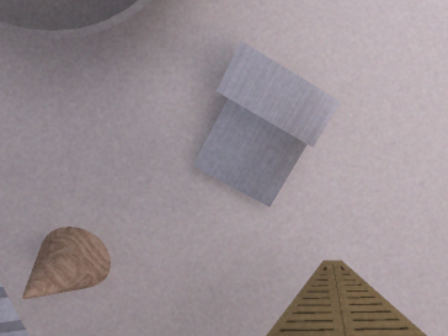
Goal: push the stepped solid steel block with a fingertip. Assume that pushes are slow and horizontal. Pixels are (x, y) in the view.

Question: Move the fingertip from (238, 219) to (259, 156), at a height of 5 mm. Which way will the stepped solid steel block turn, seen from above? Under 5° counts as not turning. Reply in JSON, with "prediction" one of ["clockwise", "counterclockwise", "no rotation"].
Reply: {"prediction": "no rotation"}
